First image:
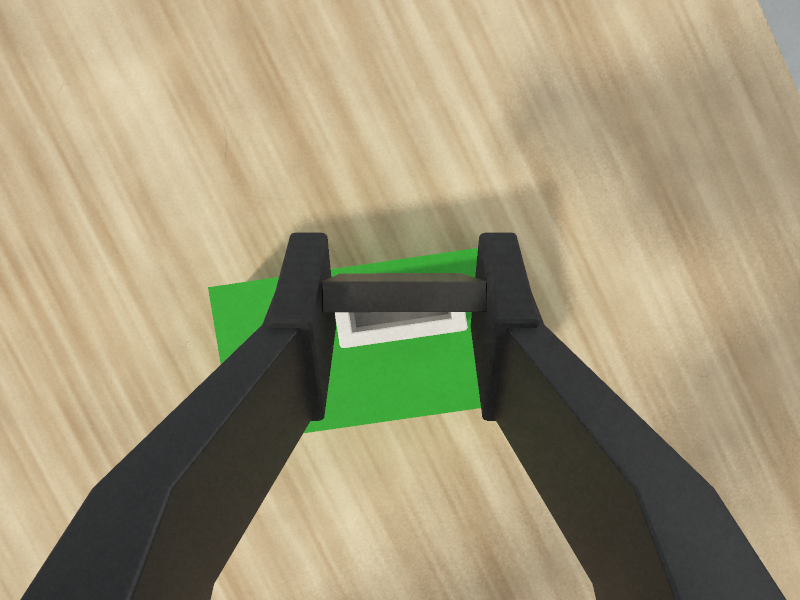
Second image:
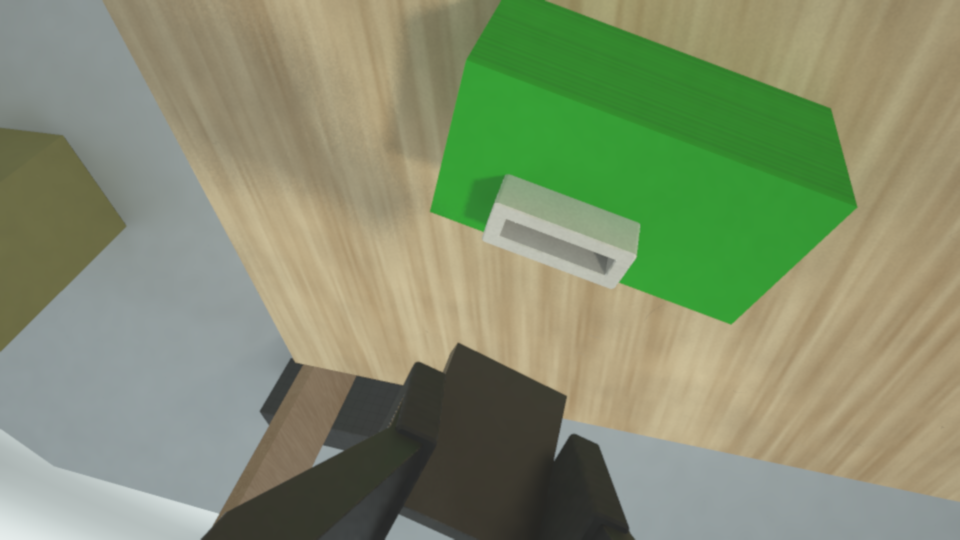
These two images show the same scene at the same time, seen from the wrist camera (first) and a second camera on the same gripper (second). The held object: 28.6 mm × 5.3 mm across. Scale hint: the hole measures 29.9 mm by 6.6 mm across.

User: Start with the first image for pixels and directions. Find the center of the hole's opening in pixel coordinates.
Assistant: (400, 314)
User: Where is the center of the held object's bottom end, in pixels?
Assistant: (400, 284)
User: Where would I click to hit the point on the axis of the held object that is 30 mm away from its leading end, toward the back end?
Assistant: (403, 293)
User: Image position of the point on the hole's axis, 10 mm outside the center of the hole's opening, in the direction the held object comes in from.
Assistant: (400, 317)
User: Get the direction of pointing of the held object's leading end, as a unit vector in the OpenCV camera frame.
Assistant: [-0.02, -0.08, 1.00]
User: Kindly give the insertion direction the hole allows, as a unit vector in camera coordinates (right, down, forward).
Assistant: [0.00, -0.06, 1.00]
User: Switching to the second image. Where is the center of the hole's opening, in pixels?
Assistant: (556, 248)
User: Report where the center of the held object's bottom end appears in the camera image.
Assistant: (508, 373)
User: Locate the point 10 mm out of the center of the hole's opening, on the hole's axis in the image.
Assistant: (549, 276)
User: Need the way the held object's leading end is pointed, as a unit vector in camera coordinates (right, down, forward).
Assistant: [0.28, -0.69, 0.67]
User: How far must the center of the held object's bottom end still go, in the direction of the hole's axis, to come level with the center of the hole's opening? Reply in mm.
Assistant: 34.3 mm
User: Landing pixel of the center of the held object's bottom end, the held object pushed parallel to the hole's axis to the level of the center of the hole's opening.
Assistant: (537, 269)
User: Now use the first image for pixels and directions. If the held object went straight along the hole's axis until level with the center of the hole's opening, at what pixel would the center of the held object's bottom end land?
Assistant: (401, 280)
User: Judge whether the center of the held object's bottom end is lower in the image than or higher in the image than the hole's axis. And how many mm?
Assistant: higher, 10.1 mm
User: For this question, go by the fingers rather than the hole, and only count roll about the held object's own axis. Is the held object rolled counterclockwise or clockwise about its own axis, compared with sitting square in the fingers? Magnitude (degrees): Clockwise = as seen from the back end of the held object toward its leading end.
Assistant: 0.0°
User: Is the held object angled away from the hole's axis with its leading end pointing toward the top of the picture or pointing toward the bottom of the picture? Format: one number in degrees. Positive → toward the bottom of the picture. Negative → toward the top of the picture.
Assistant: -1.3
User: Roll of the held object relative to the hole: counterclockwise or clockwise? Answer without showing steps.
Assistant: clockwise
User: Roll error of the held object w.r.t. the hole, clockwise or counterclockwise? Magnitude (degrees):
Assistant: clockwise, 8.3°
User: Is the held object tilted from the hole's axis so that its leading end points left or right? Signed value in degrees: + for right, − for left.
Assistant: -1.5
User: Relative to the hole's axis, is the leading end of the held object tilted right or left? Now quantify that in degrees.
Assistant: left, 1.5°
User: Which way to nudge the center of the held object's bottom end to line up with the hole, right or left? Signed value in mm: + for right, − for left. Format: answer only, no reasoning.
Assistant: -0.5
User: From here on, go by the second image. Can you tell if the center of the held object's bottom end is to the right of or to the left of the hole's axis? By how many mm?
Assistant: left, 3.4 mm
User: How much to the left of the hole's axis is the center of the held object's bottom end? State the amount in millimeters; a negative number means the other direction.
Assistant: 3.4
